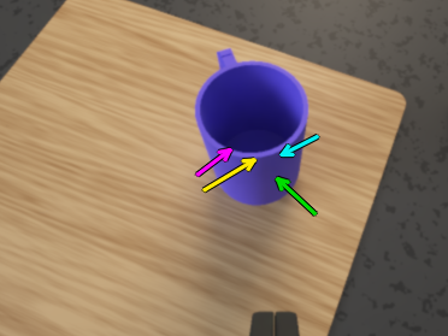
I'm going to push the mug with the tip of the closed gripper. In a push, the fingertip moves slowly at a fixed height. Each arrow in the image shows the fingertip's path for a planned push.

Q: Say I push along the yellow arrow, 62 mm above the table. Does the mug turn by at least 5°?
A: Yes.

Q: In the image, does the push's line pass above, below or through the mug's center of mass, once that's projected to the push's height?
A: Below it

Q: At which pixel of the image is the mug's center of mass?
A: (253, 138)

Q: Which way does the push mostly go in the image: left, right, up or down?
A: right
